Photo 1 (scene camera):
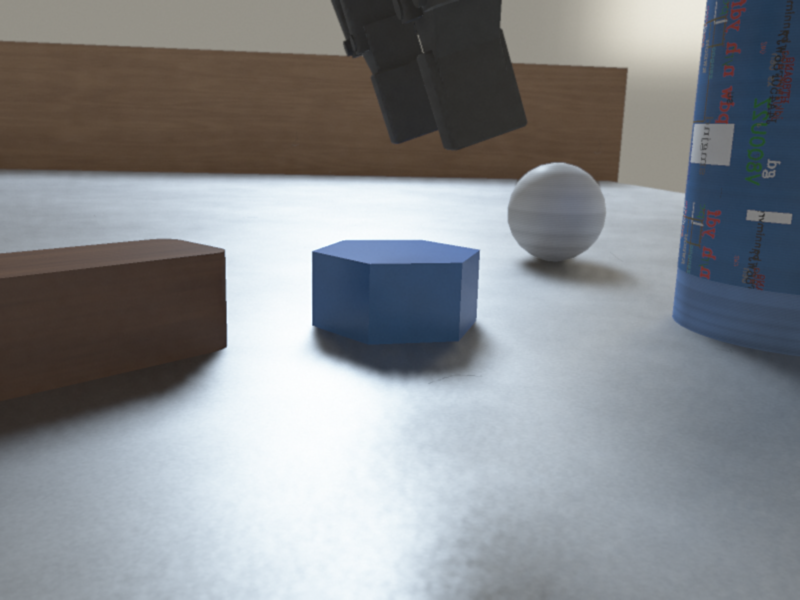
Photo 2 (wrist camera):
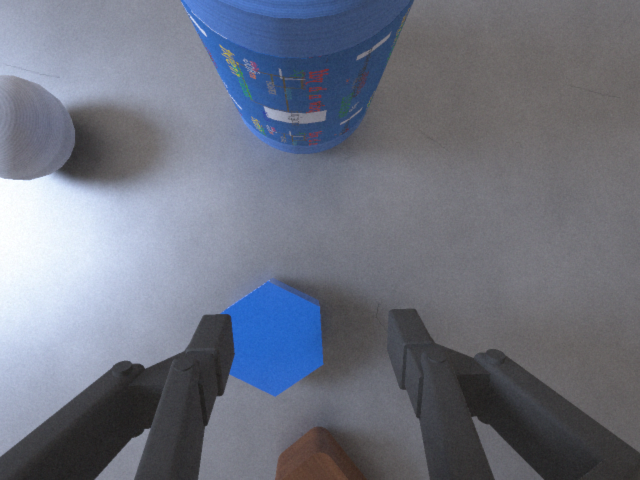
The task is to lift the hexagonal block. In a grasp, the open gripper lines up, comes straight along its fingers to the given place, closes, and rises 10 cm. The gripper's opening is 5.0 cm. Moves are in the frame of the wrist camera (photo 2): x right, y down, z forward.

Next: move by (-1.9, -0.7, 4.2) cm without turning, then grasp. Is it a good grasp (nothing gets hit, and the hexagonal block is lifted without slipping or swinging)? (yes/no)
yes

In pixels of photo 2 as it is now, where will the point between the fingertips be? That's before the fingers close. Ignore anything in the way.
(267, 293)
